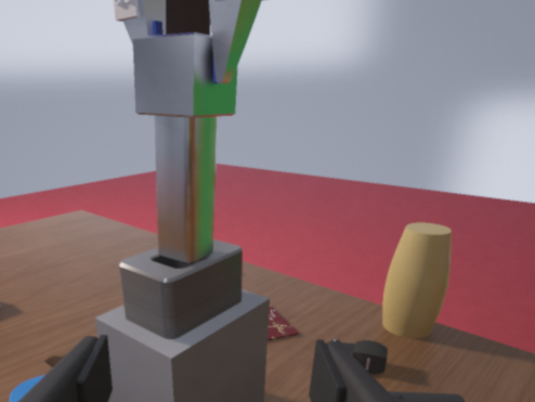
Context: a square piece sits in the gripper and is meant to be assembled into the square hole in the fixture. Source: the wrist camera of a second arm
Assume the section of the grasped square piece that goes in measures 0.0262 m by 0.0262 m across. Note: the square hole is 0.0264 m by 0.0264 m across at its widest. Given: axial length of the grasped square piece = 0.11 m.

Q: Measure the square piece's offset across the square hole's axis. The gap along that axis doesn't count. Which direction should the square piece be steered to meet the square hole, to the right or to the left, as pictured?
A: It should be steered to the left.

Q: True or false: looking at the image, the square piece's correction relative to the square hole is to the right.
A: False

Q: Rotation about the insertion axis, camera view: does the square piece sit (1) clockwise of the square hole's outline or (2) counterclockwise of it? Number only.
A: 2

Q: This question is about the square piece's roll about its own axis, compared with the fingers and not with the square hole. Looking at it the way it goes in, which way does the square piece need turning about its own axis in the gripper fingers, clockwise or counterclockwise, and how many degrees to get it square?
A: 6° clockwise

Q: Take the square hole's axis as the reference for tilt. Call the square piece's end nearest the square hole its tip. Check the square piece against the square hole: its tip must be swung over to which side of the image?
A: Right

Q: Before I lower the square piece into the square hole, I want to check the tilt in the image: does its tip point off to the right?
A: No

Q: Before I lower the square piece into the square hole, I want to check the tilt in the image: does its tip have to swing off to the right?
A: Yes
